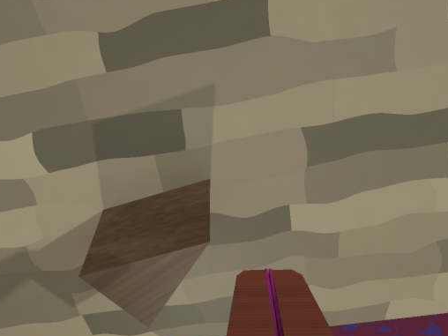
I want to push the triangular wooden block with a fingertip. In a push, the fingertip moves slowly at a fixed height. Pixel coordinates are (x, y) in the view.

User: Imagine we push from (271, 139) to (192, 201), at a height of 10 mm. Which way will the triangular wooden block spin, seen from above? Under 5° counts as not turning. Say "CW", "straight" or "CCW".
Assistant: straight
